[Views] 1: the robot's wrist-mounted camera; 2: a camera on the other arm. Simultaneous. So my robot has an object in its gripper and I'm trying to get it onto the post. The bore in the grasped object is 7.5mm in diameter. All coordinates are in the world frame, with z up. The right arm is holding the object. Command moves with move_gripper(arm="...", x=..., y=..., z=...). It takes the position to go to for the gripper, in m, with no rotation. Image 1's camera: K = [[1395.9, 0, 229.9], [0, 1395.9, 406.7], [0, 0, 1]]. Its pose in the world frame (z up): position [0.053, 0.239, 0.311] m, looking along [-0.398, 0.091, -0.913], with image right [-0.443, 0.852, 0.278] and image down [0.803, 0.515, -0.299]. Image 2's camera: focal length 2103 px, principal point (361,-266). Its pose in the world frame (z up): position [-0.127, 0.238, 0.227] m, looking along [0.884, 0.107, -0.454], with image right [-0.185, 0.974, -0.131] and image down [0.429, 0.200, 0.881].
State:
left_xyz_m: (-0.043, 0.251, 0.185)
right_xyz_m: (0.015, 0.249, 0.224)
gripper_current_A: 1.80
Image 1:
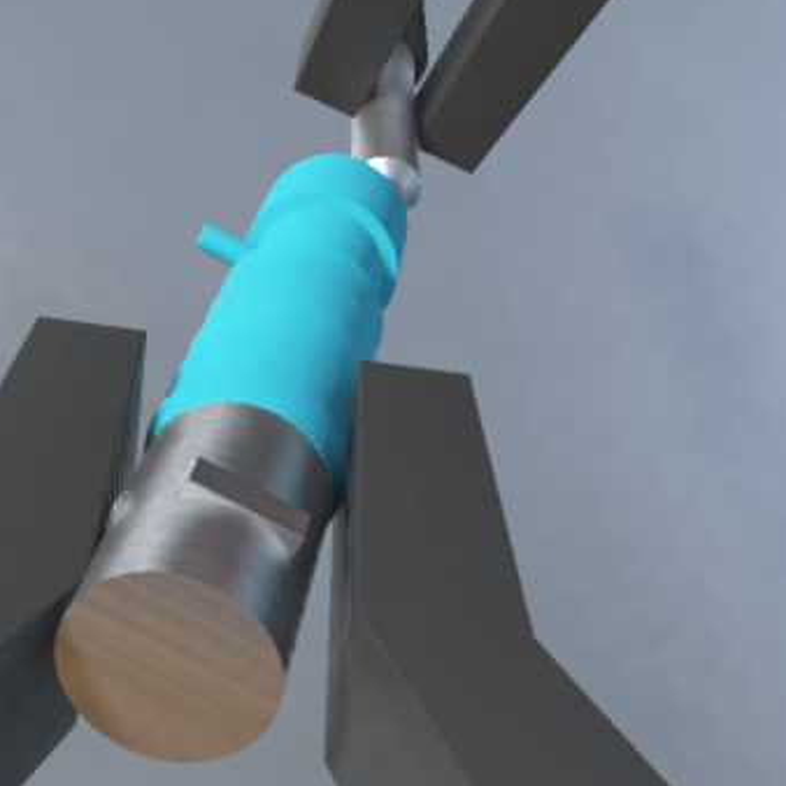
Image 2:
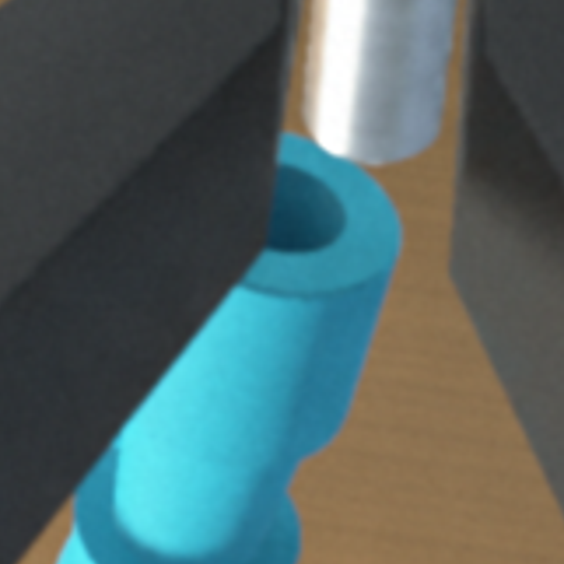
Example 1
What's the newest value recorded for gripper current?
1.80 A

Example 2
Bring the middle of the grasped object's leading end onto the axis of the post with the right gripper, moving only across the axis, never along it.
move_gripper(arm="right", x=0.013, y=0.253, z=0.225)

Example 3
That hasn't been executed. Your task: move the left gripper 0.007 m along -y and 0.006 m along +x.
move_gripper(arm="left", x=-0.037, y=0.244, z=0.185)
